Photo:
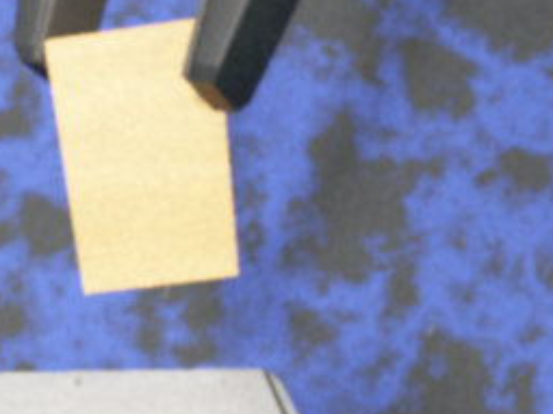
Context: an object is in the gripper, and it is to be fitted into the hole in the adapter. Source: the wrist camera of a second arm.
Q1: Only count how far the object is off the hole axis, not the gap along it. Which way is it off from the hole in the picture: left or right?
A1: Right

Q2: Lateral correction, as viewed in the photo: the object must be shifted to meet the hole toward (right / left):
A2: Left

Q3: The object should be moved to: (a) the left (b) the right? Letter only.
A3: a

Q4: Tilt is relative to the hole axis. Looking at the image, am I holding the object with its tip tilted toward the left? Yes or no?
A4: No

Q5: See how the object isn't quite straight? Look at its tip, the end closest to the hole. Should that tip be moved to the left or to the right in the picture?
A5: Left
